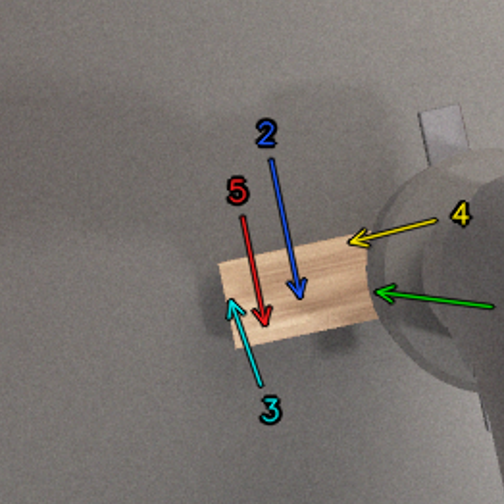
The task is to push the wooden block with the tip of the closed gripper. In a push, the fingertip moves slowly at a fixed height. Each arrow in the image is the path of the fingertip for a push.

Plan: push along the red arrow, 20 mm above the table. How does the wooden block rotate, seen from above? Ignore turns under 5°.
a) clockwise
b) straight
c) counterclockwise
c
